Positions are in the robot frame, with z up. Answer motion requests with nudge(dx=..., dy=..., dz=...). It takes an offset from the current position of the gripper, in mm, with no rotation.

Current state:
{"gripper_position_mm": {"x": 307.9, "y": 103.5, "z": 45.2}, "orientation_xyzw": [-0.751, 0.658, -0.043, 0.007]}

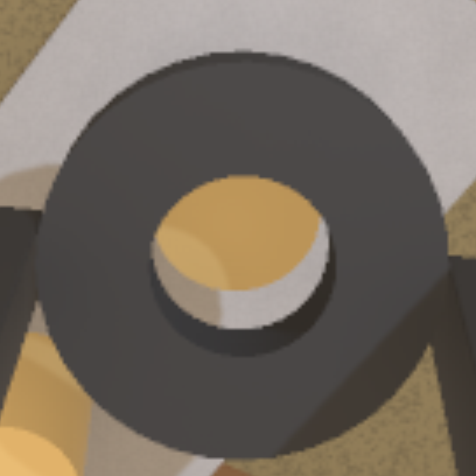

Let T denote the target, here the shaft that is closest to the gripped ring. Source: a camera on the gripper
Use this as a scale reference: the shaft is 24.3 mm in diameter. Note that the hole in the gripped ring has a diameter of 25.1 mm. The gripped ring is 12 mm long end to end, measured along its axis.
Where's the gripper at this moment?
{"x": 307.9, "y": 103.5, "z": 45.2}
